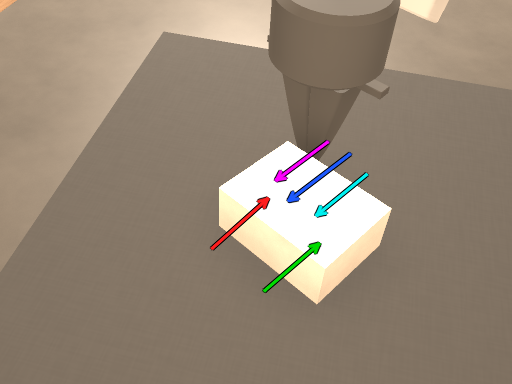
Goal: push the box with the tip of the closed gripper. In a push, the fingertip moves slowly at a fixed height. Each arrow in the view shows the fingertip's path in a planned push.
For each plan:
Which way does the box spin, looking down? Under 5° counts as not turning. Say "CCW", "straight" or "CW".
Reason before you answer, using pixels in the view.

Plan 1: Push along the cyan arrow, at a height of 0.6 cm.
Center of mass: [301, 217]
Path: [366, 174] to [317, 214]
Looking along the push, its line passes 0.1 cm right of the center of mass.
That leaves almost no lever to turn it.
Answer: straight
